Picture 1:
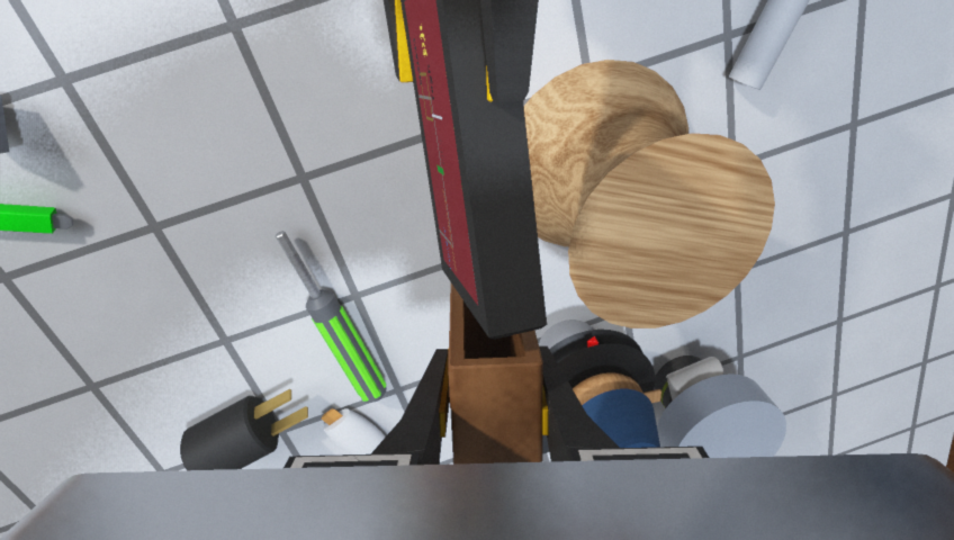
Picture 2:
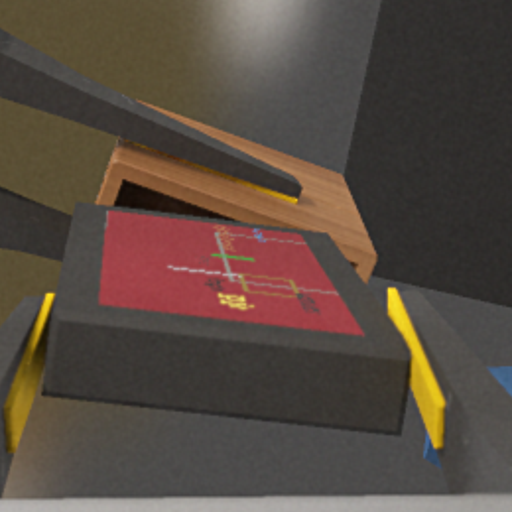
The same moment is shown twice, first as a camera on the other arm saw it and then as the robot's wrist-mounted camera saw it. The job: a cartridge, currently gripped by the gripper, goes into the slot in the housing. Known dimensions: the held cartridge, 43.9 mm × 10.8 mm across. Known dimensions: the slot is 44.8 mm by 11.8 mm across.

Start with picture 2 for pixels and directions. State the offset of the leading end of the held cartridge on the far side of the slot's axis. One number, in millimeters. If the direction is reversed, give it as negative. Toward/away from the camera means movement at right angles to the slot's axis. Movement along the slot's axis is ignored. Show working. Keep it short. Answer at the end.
Picture 2: leading end at (197, 246), slot at (229, 250)
Picture 1: leading end at (487, 297), slot at (489, 310)
Let g be the gap along the axis, d the offset away from picture 2's camera, and s the offset to the right in picture 2
s ≈ -5.6 mm
In picture 2 it looks -1.0 mm out along the axis: 0.32 g + 0.95 d + 0.04 s = -1.0
In picture 1 it looks 2.6 mm out along the axis: 0.92 g + 0.16 d + 0.37 s = 2.6
Solving: g = 5.5 mm, d = -2.7 mm
Answer: -2.7

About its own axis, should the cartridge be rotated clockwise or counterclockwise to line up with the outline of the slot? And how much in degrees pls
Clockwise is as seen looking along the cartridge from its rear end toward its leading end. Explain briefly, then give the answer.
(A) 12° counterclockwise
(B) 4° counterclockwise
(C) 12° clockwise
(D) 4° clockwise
Across its leading end, its midline runs from (77, 231) to (316, 260)
Matched to the slot, that would run from (83, 206) to (309, 285)
So it's rolled about 12° counterclockwise
Answer: C

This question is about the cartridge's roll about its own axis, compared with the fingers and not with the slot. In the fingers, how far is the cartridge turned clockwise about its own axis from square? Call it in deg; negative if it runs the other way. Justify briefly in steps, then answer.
Across its leading end, its midline runs from (77, 231) to (316, 260)
Square in the fingers, that would run from (76, 250) to (317, 242)
So it's rolled about 9° clockwise
Answer: 9

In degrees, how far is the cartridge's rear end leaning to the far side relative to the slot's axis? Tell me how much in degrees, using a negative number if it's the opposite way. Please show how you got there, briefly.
If it were straight, the cartridge would be seen about 18° from end-on
It's seen about 14° from end-on
Its rear end leans 18 - 14 = 4° to the near side, so its leading end points to the far side
Answer: -4

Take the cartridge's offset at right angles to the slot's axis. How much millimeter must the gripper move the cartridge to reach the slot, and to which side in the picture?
5.6 mm to the right

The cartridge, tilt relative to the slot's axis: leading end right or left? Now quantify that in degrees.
4° left

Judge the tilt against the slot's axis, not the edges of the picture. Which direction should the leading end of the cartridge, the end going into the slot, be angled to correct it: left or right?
right
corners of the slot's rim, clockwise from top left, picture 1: (462, 275), (509, 273), (526, 356), (463, 359)
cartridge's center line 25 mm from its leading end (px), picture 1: (471, 179)
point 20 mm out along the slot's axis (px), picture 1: (487, 222)
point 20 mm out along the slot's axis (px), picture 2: (231, 290)
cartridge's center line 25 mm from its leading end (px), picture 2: (207, 285)
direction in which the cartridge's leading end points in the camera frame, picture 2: [-0.05, -0.15, 0.99]
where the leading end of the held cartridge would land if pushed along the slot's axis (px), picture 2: (198, 236)
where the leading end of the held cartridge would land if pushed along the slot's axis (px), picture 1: (488, 322)
